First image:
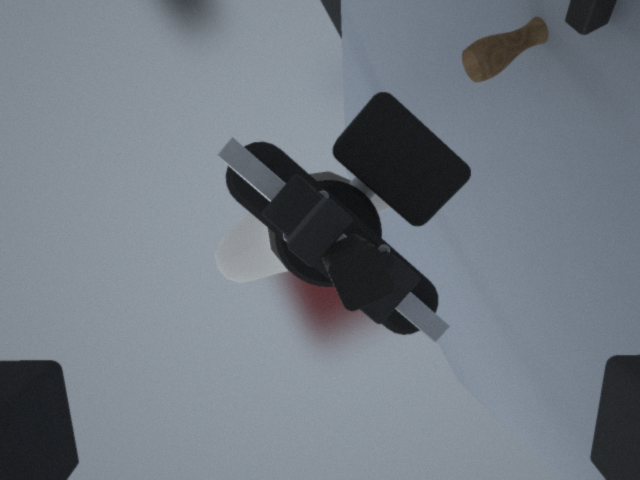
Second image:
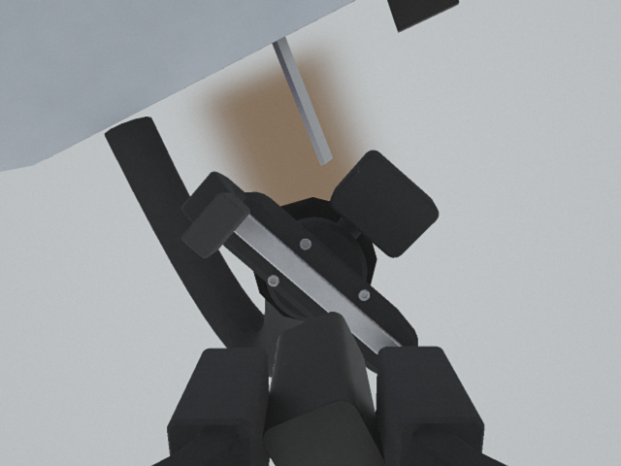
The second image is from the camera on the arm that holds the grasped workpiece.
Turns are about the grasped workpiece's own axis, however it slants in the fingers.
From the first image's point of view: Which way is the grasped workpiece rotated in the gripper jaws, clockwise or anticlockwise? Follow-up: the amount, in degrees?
25 degrees clockwise

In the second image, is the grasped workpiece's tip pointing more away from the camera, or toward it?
away

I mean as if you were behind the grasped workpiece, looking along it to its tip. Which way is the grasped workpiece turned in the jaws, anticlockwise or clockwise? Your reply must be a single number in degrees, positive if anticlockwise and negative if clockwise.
25

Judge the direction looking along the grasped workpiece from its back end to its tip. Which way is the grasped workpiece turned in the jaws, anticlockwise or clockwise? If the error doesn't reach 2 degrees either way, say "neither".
anticlockwise

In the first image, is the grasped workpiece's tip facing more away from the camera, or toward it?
toward
